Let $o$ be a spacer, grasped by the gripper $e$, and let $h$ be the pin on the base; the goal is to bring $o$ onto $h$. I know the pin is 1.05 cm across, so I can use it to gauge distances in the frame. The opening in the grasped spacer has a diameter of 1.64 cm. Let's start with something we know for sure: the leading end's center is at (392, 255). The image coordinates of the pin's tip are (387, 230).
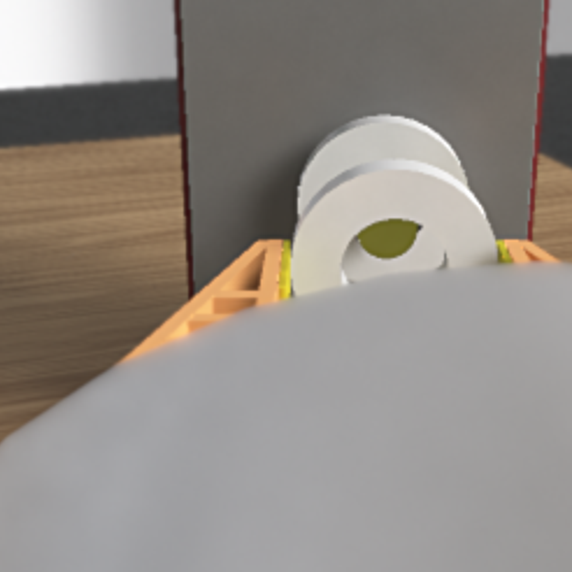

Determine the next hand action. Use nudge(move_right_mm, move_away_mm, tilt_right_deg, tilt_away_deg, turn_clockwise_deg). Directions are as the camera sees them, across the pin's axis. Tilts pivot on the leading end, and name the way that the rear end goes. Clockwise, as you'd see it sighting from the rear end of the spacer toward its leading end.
nudge(-0.2, 1.4, 0, 0, 0)
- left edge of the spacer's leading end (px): (293, 270)
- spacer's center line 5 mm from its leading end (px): (393, 267)
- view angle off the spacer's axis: 21°
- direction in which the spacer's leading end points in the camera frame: [0.00, -0.37, 0.93]
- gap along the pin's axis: 16 mm
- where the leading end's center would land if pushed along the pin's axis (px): (387, 223)
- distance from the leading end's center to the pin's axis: 1 mm
